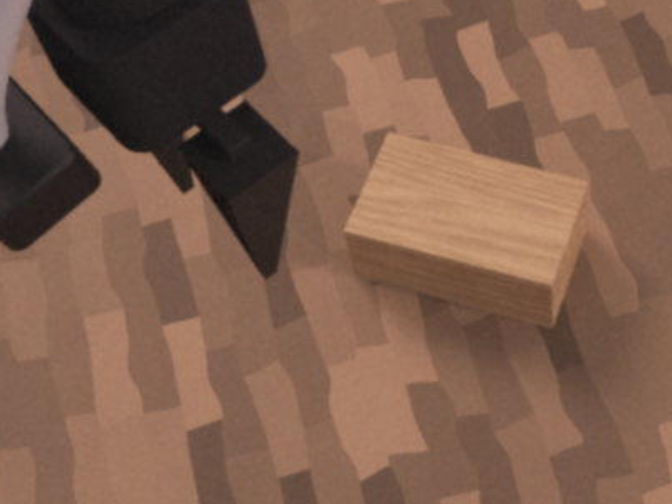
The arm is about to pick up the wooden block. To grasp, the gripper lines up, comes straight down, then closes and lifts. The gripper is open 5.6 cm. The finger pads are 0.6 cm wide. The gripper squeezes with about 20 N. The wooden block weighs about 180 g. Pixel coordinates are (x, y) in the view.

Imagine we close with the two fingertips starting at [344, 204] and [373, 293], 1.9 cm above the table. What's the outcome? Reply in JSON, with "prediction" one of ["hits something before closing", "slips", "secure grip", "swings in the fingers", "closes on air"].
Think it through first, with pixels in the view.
Way in: clear.
The fingers overlap it by 2.5 cm from their tips.
They meet a corner or a slope.
That's too steep for friction to hold.
Answer: {"prediction": "slips"}
